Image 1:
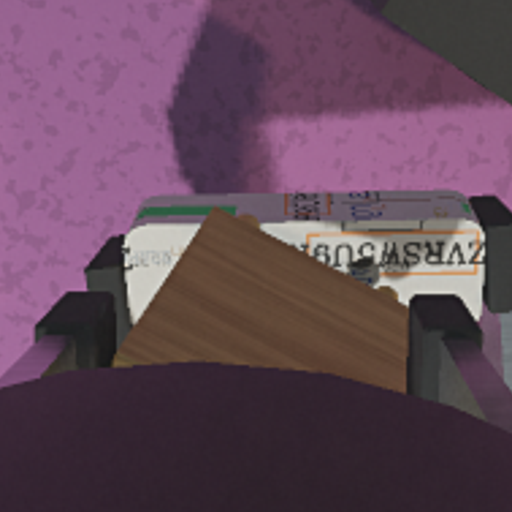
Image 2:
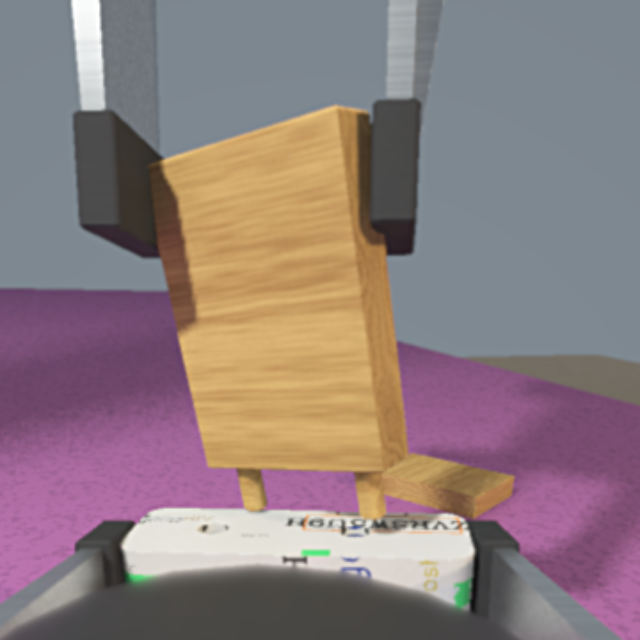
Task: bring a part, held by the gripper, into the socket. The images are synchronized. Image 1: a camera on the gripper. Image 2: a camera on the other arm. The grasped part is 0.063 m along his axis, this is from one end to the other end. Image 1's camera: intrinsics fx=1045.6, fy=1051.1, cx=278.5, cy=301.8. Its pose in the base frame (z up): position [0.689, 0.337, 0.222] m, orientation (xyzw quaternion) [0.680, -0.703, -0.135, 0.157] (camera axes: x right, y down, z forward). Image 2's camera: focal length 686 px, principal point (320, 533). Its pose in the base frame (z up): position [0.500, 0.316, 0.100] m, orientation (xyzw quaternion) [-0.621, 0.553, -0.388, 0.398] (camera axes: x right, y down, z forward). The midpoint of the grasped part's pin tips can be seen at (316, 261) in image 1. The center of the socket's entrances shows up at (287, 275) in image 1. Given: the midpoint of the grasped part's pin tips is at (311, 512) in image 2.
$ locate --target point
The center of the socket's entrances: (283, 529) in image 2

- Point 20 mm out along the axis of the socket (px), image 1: (286, 324)
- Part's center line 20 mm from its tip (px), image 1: (299, 309)
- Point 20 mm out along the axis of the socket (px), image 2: (279, 424)
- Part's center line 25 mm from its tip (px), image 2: (289, 381)
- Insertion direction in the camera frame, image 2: [0.01, 0.92, 0.38]
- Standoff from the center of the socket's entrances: 2.2 mm
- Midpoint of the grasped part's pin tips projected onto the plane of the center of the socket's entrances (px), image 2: (312, 522)
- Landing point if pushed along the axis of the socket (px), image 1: (316, 256)
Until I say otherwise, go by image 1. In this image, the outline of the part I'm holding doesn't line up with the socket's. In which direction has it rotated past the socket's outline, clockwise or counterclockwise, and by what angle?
Clockwise, 27°.
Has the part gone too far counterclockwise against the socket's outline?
No
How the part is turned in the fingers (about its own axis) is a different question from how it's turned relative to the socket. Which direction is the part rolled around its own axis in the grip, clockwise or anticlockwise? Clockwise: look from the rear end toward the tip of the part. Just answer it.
Clockwise
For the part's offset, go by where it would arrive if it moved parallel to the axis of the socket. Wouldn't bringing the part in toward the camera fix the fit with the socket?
No
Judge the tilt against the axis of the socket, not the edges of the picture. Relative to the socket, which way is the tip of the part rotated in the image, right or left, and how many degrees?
Right, 8 degrees
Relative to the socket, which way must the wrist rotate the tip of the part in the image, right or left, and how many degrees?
Left, 8 degrees
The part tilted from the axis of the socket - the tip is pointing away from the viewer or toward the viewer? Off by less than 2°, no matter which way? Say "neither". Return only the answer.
neither
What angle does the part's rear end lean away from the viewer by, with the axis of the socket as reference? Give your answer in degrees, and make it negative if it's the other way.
0
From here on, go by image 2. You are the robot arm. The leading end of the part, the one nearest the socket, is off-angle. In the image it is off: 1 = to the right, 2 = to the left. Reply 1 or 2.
1
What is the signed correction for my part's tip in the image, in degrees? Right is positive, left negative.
-8°
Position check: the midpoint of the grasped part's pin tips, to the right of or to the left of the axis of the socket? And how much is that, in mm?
5.5 mm right
